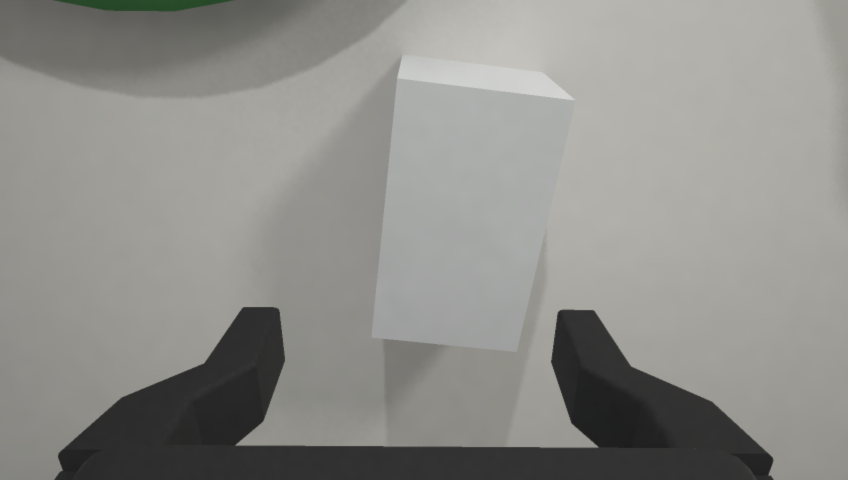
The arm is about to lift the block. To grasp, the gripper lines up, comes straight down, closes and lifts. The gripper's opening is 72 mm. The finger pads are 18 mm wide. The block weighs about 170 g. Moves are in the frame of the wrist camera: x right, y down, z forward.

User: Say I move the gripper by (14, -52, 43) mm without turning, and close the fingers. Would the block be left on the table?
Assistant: No.

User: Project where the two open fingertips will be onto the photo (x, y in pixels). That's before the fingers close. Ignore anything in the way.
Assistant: (355, 160) and (566, 162)

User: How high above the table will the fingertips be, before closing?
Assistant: 14 mm

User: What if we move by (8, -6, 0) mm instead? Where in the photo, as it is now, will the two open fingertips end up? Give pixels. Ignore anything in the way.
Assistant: (314, 312) and (585, 314)

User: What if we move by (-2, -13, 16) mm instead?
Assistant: (290, 283) and (536, 285)

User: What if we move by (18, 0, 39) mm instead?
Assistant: (365, 316) and (581, 318)

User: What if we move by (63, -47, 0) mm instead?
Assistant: (518, 156) and (790, 159)

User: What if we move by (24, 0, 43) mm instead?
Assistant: (384, 314) and (595, 316)

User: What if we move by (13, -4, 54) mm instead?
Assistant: (356, 300) and (556, 302)
